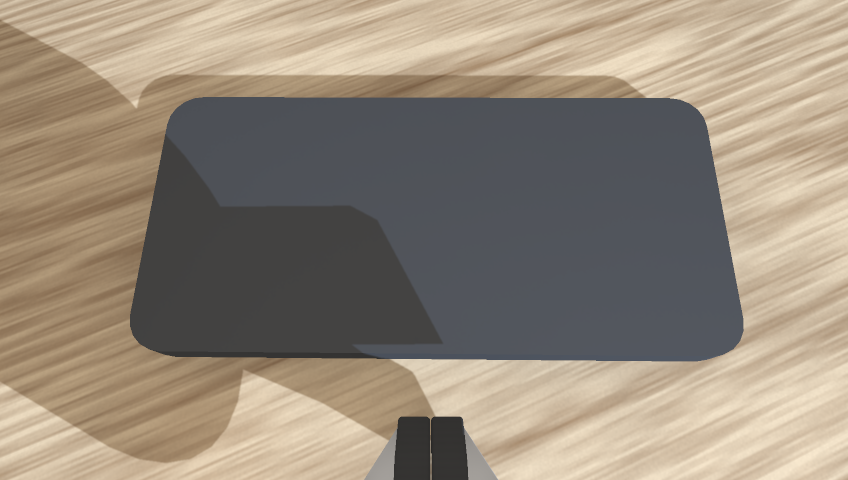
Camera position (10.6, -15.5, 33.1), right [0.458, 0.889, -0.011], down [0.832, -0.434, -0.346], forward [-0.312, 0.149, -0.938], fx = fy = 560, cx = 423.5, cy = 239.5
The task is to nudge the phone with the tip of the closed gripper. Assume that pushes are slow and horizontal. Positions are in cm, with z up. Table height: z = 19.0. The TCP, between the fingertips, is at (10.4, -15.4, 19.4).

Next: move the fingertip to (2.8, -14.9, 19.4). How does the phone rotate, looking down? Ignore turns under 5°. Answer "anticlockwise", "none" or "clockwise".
clockwise

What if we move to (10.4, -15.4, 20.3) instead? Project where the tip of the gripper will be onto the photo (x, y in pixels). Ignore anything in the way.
(430, 434)

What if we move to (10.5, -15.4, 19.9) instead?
(432, 438)

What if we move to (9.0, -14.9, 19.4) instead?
(420, 371)
